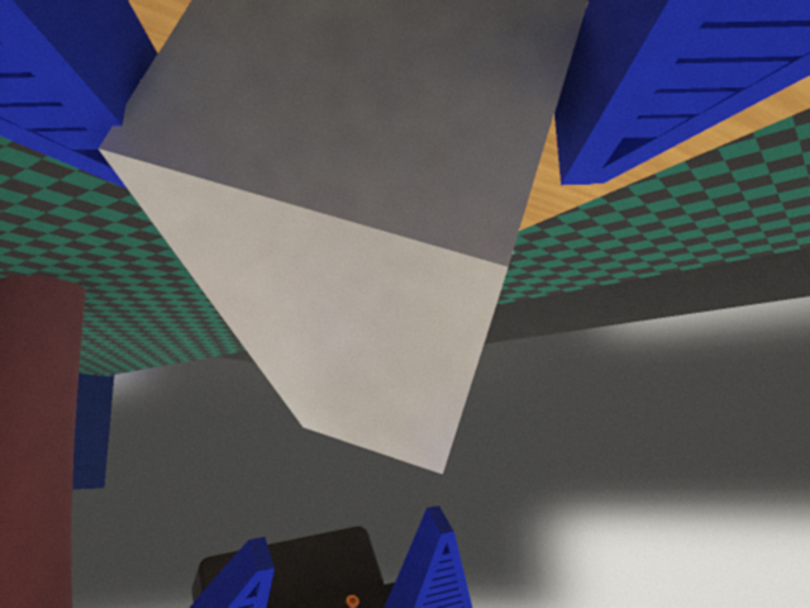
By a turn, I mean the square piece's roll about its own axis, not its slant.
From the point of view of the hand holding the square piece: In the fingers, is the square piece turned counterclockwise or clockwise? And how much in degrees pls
Clockwise, 20°
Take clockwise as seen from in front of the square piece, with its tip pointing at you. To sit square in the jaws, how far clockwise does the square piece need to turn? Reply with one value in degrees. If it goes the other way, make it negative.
20
